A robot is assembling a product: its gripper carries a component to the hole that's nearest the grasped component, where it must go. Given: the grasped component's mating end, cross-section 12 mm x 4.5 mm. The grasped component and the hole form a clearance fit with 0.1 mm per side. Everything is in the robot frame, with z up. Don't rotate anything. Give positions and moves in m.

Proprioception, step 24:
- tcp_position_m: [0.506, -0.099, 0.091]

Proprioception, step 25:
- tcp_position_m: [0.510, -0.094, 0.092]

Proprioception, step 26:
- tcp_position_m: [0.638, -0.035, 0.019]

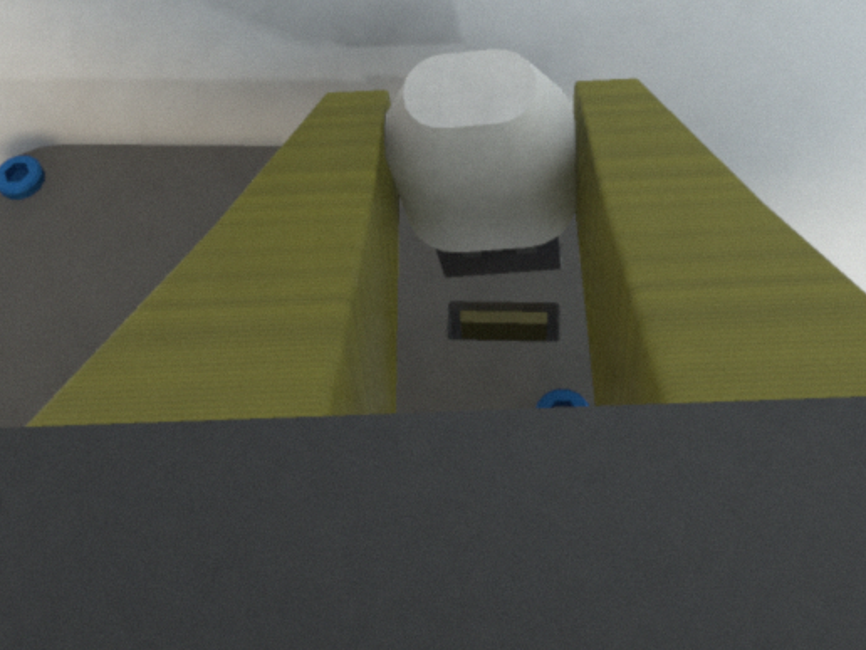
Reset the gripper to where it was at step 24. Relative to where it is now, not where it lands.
[-0.132, -0.064, 0.072]
